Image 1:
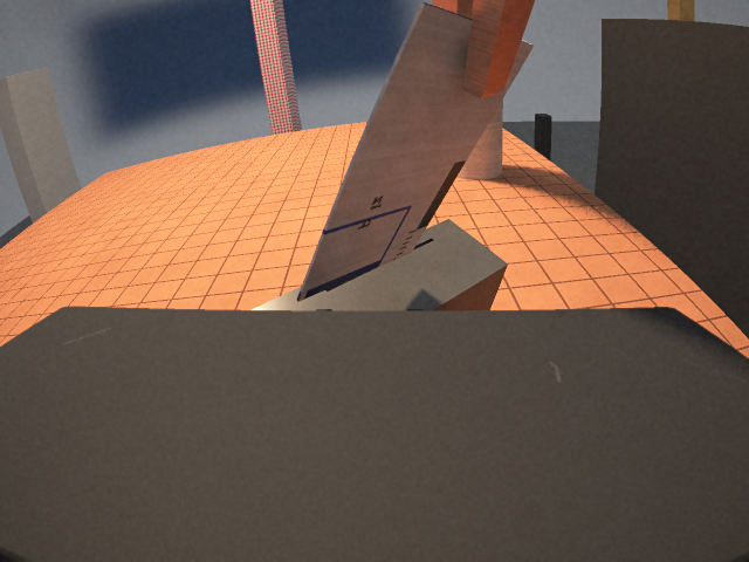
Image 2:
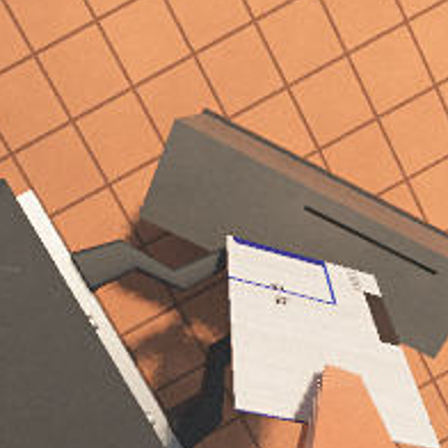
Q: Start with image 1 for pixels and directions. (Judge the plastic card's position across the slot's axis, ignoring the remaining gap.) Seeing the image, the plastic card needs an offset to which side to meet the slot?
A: The right

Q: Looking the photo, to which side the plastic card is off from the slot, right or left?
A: Left

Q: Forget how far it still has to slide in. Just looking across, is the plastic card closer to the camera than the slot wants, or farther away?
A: closer

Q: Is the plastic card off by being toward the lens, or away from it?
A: Toward the lens, 24 mm.

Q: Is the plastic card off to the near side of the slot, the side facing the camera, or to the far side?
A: near

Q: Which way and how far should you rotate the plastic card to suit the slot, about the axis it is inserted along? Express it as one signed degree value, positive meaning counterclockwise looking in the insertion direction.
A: -7°

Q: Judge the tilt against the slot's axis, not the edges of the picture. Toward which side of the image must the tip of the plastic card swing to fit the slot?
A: Right

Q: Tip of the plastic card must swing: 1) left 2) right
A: 2

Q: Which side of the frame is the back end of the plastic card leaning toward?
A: Right
